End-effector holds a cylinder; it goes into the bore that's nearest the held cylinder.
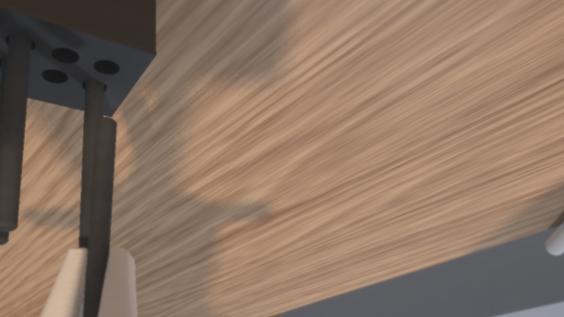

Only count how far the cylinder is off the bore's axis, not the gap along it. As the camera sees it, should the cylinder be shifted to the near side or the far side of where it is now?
the near side

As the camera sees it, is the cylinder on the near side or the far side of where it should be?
the far side

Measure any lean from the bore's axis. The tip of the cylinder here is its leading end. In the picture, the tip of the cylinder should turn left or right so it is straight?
left

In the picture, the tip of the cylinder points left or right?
right

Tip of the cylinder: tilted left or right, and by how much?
Right by 2°
